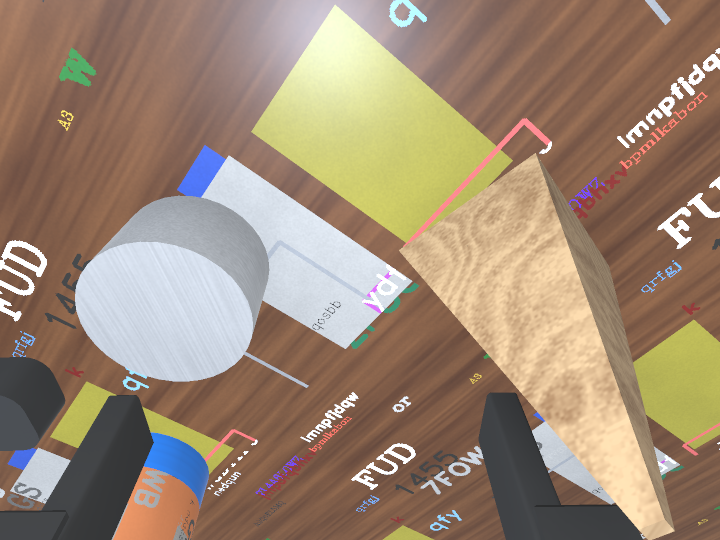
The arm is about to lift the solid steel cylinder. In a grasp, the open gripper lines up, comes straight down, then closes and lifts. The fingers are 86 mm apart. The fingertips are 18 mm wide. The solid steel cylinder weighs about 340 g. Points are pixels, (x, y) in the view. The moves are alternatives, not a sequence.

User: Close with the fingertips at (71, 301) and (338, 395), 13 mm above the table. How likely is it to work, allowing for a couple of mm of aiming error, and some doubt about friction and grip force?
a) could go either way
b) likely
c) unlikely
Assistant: c

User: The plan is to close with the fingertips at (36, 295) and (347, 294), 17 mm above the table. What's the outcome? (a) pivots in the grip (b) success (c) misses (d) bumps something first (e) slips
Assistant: b
